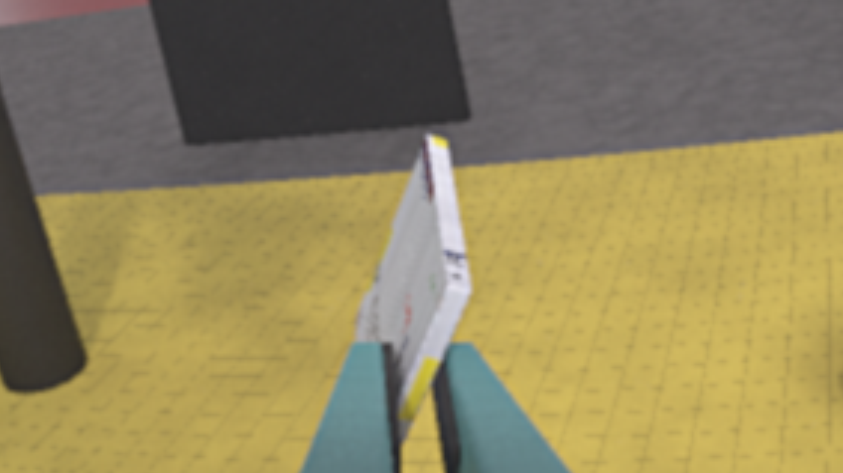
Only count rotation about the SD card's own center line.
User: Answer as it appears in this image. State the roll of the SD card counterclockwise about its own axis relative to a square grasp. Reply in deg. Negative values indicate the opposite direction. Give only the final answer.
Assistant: -18
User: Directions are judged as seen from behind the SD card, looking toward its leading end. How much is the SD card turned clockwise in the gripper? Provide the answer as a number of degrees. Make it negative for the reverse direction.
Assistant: +18
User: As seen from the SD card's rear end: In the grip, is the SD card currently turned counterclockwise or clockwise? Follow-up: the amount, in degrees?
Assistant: Clockwise, 18°
